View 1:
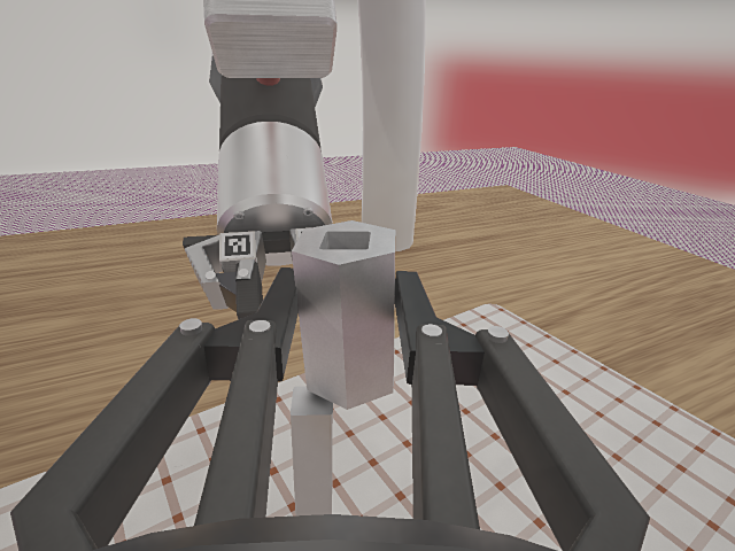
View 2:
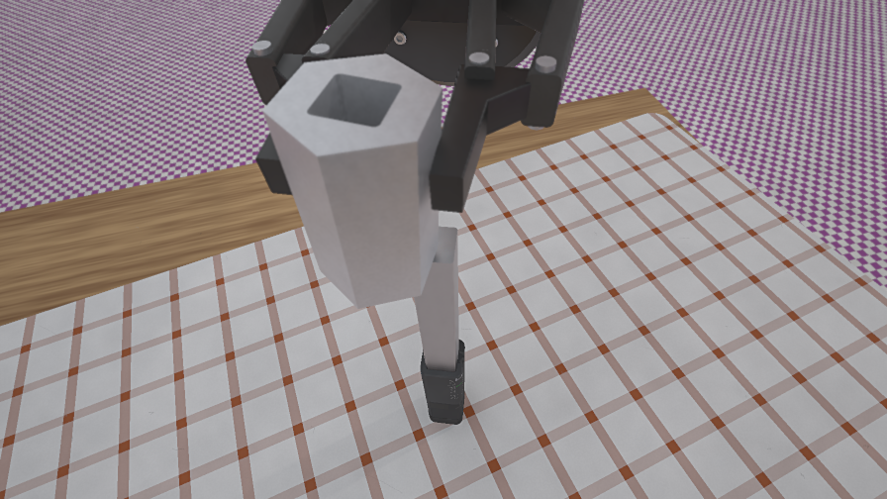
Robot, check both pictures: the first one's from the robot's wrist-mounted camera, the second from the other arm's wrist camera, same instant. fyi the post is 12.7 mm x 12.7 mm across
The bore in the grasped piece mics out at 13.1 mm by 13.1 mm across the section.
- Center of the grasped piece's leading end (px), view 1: (352,375)
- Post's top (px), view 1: (312,400)
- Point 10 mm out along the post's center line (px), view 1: (311,374)
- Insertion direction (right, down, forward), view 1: [-0.04, 0.89, 0.45]
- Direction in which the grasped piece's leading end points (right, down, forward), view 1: [0.02, 0.89, 0.46]
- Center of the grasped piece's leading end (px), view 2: (380,259)
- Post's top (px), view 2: (432,243)
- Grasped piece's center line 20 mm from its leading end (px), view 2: (372,208)
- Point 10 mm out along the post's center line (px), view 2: (430,219)
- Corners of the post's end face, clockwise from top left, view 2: (414,224), (458,227), (453,263), (406,260)
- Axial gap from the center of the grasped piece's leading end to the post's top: 2 mm
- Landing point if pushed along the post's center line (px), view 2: (381,264)
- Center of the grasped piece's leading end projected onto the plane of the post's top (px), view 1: (352,381)
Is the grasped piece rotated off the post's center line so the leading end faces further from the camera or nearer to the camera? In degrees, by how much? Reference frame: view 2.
1° further
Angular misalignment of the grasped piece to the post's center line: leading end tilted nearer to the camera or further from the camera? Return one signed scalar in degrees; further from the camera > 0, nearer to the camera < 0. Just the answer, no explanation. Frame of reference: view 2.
1
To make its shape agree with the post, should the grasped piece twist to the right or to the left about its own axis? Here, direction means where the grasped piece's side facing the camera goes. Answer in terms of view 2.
Right
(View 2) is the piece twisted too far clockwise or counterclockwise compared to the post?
clockwise
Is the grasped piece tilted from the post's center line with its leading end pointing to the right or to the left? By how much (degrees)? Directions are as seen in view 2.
4° left
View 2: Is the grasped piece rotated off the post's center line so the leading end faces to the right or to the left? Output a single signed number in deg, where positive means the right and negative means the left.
-4
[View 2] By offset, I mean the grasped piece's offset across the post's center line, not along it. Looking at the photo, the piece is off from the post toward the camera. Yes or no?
Yes
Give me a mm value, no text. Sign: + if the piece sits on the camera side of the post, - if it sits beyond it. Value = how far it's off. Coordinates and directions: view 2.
4
